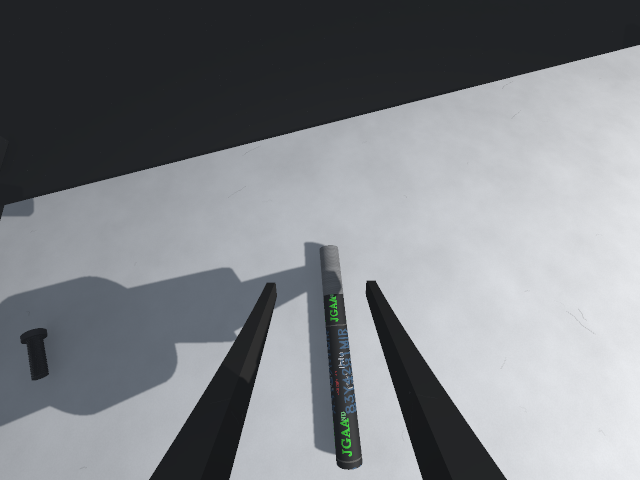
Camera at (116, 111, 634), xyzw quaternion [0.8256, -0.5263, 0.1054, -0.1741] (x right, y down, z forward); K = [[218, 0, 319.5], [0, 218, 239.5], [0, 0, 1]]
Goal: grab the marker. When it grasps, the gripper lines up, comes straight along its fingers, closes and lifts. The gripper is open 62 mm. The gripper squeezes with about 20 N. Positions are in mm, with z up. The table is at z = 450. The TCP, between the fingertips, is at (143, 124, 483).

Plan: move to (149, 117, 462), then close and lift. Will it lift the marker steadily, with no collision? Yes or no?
Yes

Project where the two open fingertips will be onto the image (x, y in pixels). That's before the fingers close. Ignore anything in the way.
(292, 290) and (371, 288)

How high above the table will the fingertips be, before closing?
12 mm
